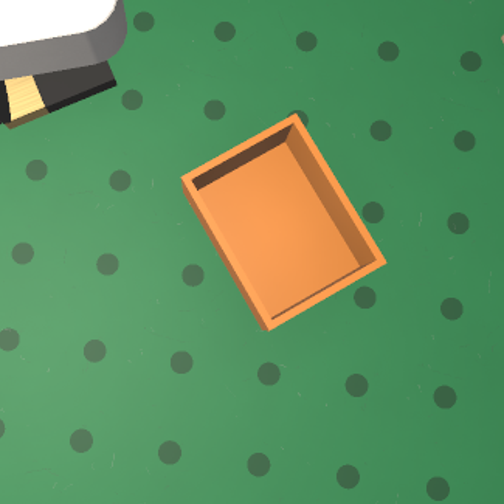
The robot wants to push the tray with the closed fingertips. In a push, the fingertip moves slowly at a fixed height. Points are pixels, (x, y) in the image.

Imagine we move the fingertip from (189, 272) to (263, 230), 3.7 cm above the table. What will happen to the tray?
It slides along with almost no turn.

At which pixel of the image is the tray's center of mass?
(277, 226)

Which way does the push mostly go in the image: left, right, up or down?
right
